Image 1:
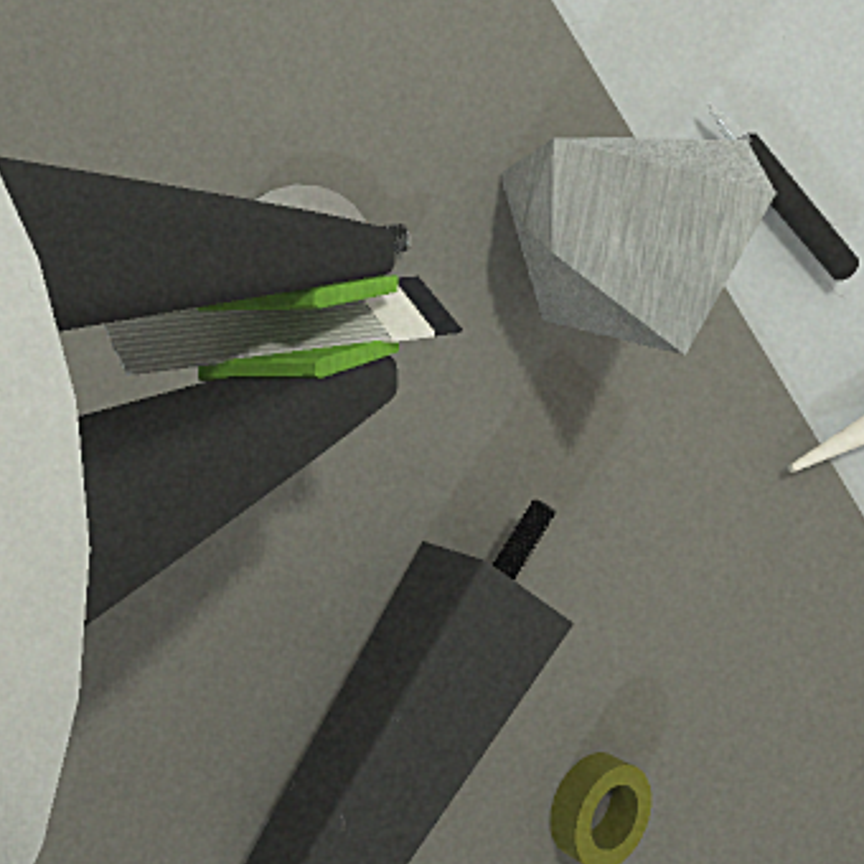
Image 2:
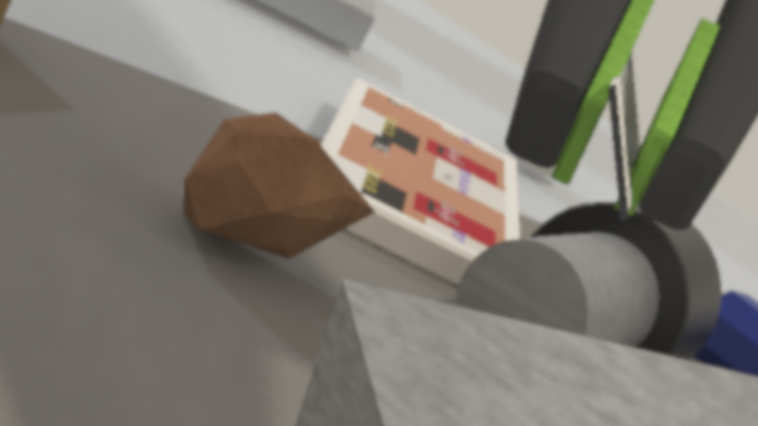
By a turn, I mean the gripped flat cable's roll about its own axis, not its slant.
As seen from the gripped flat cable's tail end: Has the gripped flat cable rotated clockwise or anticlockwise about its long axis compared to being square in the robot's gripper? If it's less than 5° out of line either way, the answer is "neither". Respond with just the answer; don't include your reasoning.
clockwise

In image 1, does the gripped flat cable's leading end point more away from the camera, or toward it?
away

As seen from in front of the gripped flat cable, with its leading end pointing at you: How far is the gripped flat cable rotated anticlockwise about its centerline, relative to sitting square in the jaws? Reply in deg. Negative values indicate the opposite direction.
30

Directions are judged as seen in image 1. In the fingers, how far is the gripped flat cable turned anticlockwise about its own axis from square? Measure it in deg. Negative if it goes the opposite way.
-30

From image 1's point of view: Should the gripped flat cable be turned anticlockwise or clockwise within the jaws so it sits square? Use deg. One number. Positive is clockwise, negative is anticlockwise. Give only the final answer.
-30
